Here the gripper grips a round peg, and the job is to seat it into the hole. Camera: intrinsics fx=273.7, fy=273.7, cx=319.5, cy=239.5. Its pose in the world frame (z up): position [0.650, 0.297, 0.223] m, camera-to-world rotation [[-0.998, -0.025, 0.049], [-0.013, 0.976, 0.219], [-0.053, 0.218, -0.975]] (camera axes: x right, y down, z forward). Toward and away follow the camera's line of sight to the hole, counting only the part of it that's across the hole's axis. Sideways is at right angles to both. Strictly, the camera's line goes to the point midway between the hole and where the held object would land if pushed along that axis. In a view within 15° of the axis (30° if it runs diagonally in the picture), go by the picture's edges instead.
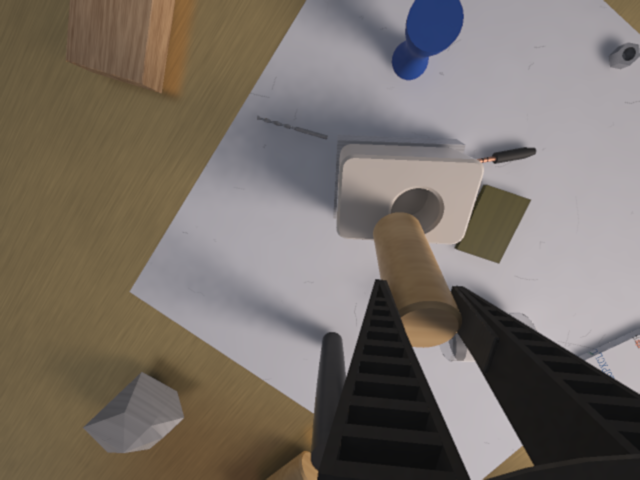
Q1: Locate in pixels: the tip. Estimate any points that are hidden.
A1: (396, 231)
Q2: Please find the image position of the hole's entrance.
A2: (415, 212)
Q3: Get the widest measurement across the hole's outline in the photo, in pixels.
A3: 51 px
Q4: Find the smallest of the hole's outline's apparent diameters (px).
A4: 43 px
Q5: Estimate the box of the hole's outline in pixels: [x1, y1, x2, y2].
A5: [391, 189, 440, 233]
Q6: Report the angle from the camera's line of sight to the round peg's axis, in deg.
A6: 34°
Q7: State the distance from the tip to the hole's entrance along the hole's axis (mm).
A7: 5.3 mm
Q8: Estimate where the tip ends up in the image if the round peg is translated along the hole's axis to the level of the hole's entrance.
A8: (394, 227)
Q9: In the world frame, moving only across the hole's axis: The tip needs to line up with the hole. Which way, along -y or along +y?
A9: -y
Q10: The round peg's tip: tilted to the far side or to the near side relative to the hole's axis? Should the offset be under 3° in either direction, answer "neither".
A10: near side
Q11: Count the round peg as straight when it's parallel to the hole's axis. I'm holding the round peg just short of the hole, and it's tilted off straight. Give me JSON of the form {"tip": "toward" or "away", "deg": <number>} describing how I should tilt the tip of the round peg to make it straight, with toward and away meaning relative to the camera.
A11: {"tip": "away", "deg": 6}
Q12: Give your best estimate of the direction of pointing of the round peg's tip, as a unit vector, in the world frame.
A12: [-0.01, -0.38, -0.93]
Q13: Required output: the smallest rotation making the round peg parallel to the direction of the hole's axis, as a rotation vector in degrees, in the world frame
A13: [7, 0, 0]
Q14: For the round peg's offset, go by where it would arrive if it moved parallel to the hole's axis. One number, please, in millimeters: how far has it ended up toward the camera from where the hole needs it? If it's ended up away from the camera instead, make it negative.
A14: -3.1 mm
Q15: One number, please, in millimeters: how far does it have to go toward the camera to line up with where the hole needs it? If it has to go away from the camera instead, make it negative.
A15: +3.1 mm
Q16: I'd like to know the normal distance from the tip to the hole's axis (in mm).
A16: 16.2 mm
